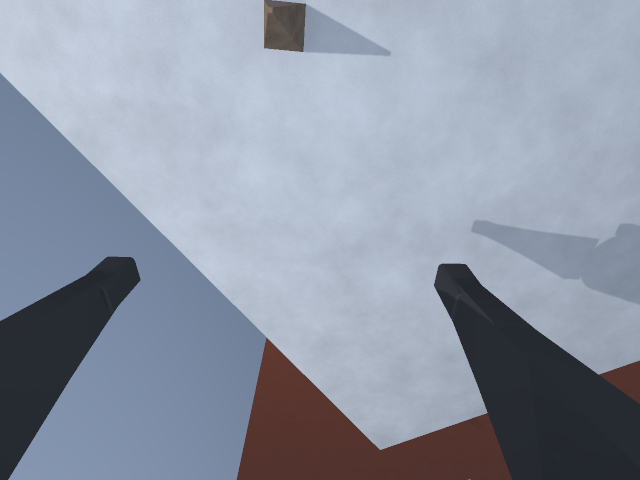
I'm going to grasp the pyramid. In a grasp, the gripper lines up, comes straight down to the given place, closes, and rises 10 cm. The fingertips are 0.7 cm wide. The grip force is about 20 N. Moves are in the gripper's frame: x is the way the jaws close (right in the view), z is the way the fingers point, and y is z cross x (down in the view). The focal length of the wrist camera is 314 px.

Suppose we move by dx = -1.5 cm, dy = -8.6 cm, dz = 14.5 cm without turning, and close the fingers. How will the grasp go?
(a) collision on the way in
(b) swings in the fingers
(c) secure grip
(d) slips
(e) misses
c

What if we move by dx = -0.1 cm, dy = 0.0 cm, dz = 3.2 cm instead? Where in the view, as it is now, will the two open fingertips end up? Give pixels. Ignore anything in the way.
(174, 228) and (409, 233)
